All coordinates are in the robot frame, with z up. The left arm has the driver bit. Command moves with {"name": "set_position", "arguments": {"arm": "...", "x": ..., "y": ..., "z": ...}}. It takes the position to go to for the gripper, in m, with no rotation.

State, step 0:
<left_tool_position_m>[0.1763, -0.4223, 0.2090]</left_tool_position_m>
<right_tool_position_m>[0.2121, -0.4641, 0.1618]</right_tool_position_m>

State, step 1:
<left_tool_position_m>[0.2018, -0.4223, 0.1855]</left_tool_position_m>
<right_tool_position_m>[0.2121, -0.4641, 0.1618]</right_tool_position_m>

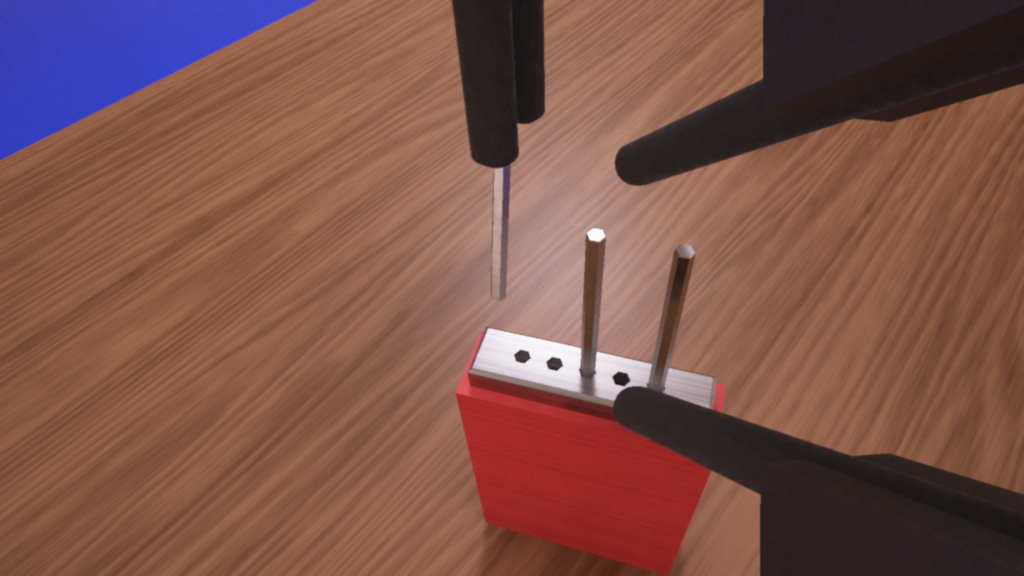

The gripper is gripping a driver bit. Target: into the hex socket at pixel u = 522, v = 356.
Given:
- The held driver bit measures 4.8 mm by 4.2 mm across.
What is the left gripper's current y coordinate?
-0.4223 m
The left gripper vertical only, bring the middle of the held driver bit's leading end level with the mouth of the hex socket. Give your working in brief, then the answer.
Now at [0.2018, -0.4223, 0.1855]
Move by [0.0000, 0.0000, -0.0221]
x: 0.2018 + 0.0000 = 0.2018
y: -0.4223 + 0.0000 = -0.4223
z: 0.1855 - 0.0221 = 0.1634
Final answer: {"name": "set_position", "arguments": {"arm": "left", "x": 0.2018, "y": -0.4223, "z": 0.1634}}
